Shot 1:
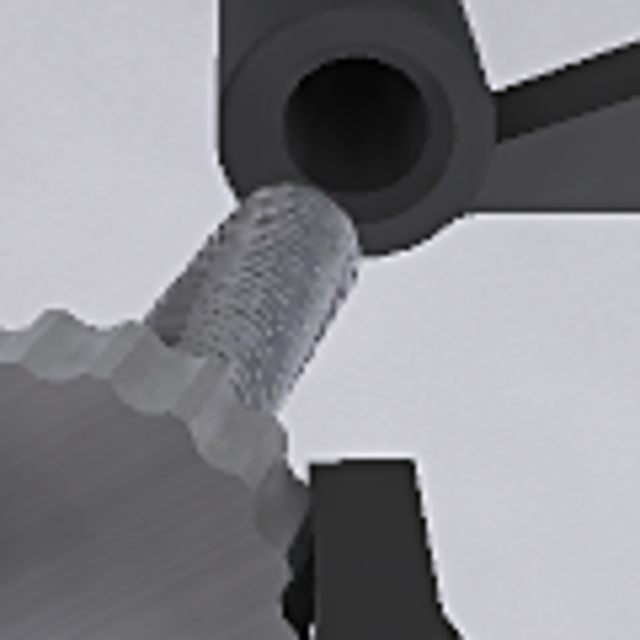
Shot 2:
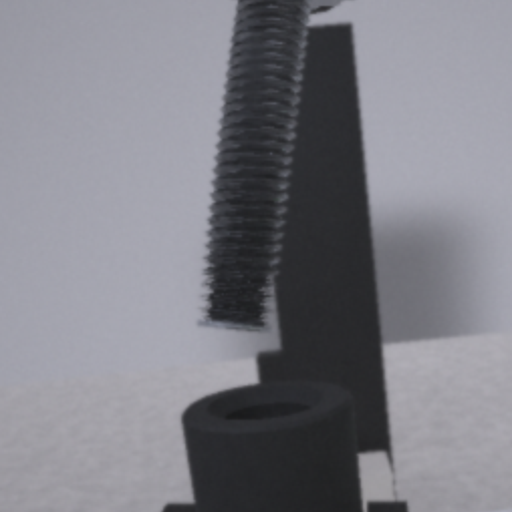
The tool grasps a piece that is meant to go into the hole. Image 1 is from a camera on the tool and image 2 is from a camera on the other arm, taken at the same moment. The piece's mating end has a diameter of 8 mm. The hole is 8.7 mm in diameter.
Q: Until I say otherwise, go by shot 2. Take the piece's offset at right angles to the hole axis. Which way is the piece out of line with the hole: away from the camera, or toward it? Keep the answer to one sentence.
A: It is out of line away from the camera.

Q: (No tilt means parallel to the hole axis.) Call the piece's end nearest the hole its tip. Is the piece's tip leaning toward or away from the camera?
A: It's leaning toward the camera.

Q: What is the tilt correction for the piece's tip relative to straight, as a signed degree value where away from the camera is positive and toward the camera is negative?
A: +10°

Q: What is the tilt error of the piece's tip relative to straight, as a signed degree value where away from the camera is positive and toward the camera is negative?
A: -10°

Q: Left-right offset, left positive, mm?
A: 2.2 mm

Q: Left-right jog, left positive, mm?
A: -2.2 mm

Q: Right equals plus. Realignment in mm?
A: 2.2 mm

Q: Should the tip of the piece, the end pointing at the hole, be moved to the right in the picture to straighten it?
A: Yes

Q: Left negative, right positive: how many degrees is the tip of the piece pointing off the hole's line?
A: -12°
